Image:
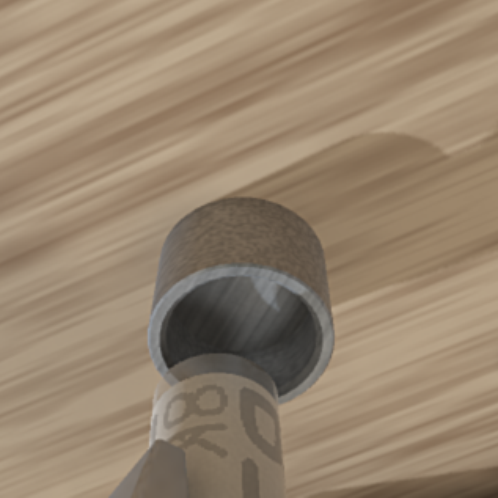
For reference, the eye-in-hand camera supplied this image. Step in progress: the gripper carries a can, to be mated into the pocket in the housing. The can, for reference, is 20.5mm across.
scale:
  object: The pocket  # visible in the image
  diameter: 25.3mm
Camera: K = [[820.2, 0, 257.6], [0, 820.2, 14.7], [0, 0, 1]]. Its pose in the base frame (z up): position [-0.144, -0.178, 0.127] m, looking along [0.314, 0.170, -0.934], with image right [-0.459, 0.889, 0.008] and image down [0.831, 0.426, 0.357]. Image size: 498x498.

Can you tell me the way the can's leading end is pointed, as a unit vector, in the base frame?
[-0.01, -0.04, -1.00]
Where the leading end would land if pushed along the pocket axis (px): (216, 380)
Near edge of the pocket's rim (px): (243, 280)
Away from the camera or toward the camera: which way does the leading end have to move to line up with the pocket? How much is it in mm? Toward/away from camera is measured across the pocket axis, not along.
8 mm toward
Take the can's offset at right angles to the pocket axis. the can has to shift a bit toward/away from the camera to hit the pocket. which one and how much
toward, 8 mm
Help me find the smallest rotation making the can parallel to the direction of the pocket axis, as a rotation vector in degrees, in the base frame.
[3, 0, 0]
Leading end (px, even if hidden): (216, 391)
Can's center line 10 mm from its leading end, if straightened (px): (213, 441)
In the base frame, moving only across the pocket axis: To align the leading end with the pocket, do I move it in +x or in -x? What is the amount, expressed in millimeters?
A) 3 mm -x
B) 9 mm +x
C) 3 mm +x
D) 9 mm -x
D
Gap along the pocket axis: 2 mm
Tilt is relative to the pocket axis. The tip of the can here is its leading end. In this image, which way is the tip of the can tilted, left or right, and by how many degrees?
Left, 2 degrees
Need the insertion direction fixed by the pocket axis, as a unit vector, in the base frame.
[0.00, 0.00, -1.00]
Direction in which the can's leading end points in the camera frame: [-0.04, -0.38, 0.92]
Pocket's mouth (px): (241, 342)
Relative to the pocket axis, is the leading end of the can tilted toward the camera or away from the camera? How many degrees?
1° toward
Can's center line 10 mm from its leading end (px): (215, 442)
